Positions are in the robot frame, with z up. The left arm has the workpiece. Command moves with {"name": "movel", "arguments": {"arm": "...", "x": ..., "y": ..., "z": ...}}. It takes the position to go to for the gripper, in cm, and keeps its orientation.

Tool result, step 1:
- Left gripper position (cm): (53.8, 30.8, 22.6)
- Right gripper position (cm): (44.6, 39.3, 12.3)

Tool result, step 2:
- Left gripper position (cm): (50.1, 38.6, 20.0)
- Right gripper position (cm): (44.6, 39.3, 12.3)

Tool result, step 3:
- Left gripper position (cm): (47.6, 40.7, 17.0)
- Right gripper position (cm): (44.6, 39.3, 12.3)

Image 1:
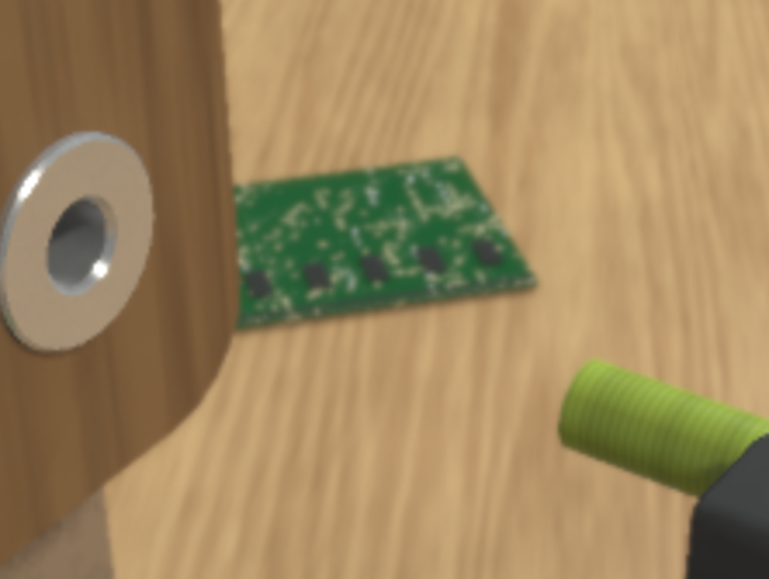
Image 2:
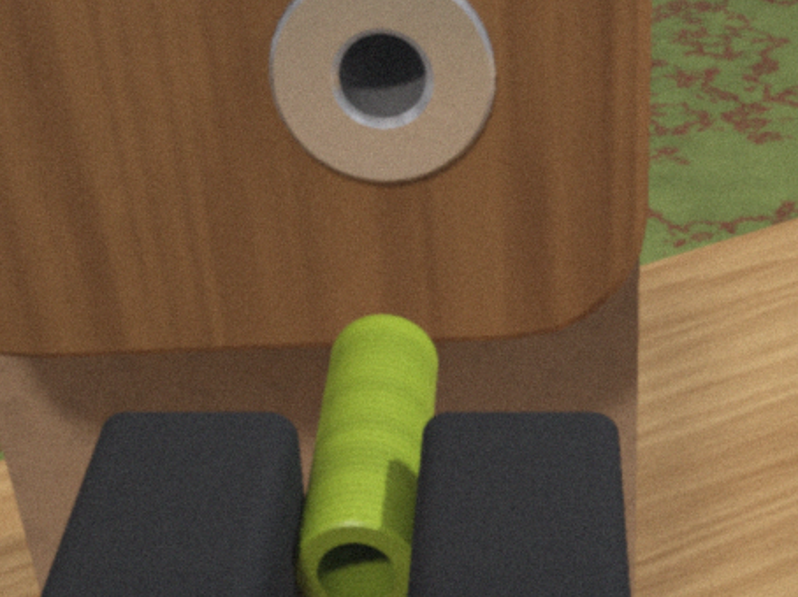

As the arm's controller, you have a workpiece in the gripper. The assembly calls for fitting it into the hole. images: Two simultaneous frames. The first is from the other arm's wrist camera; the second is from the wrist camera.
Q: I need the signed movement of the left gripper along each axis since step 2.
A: (-2.5, 2.1, -3.0)
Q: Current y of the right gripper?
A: 39.3
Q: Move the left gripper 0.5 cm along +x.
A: {"name": "movel", "arguments": {"arm": "left", "x": 48.1, "y": 40.7, "z": 17.0}}
